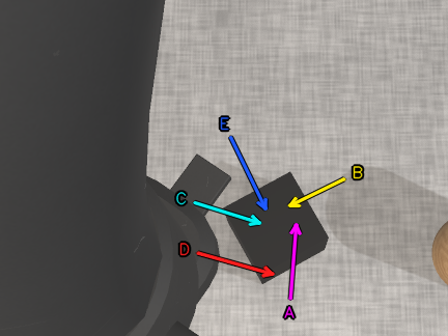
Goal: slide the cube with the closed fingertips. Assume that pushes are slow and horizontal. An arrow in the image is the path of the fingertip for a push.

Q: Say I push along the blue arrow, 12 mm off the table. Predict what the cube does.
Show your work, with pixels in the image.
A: The push goes from (230, 137) to (265, 208).
In the image, it goes mostly down.
The center of mass is at (275, 229).
The push's line passes through the center of mass.
Pushing down, through the center of mass, slides it with almost no turn.
Answer: It slides along with almost no turn.
